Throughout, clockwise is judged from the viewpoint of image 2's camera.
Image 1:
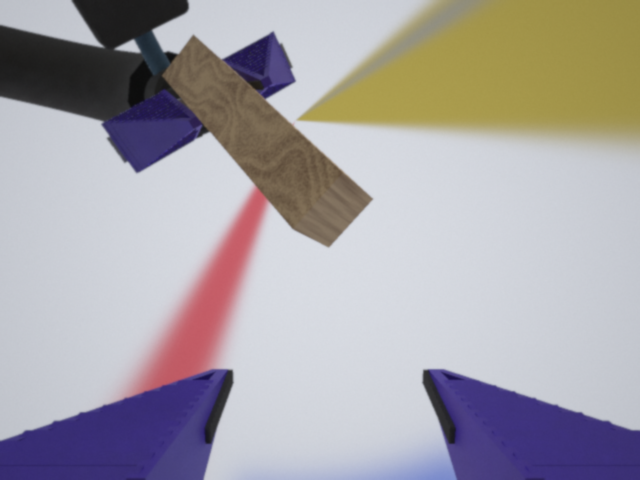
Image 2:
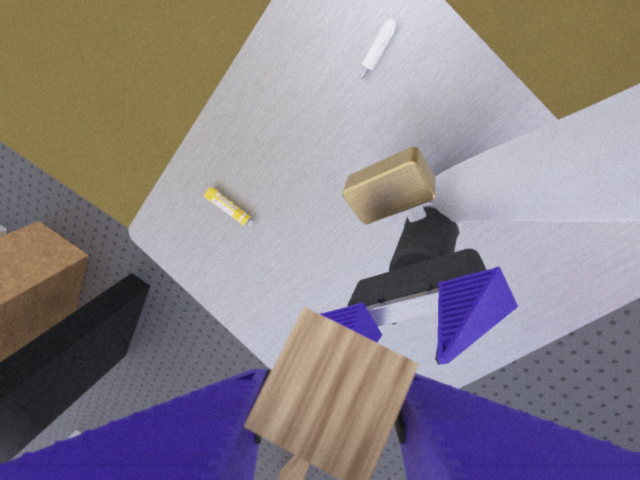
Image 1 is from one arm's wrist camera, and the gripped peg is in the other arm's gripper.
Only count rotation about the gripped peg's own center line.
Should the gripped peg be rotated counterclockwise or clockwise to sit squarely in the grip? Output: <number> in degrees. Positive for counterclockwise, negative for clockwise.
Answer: +26
